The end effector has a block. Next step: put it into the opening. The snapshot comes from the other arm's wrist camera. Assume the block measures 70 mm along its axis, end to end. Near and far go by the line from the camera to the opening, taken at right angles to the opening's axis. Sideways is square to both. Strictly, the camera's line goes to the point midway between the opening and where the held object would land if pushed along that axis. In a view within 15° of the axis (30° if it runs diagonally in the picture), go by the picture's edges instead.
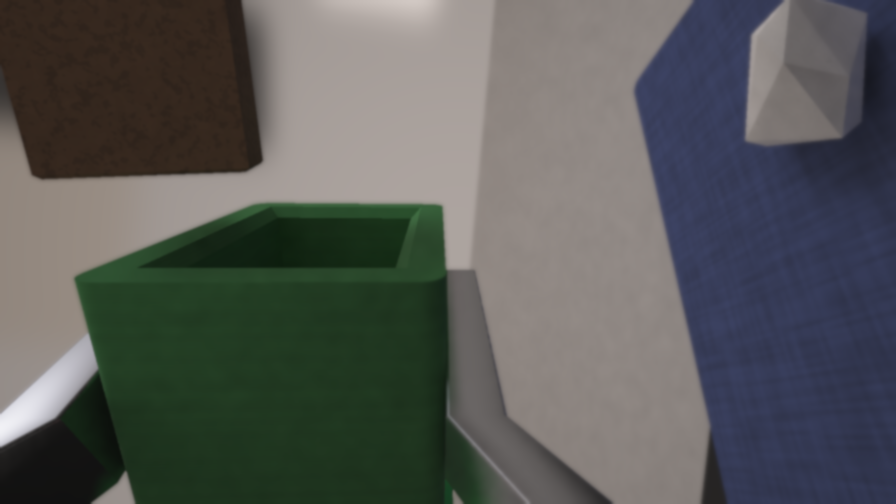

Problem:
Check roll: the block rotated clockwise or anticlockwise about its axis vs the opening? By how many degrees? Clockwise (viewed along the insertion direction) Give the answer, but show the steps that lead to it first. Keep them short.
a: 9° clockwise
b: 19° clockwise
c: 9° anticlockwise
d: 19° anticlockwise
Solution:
Across its leading end, its midline runs from [97, 172] to [254, 167]
Matched to the opening, that would run from [111, 170] to [248, 168]
So it's rolled about 19° anticlockwise
Answer: d

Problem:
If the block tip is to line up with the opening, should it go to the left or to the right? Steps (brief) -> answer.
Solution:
Leading end at [180, 169], opening at [320, 228]
Gap along the axis ≈ 10.1 mm
Pushed straight in, it lands at [192, 235]
Its miss has a component of 127.8 px to the left
Scale that way ≈ 6.84 px/mm
Offset = 127.8 / 6.84 = 18.7 mm
Answer: right

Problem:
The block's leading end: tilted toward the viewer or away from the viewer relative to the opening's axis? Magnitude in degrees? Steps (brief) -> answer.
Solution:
If it were straight, the block would be seen about 85° from end-on
It's seen about 88° from end-on
Its rear end leans 88 - 85 = 3° away from the viewer, so its leading end points toward the viewer
Answer: toward, 3°

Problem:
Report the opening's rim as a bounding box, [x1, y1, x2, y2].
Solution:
[164, 208, 410, 262]

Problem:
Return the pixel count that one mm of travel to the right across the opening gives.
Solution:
6.2
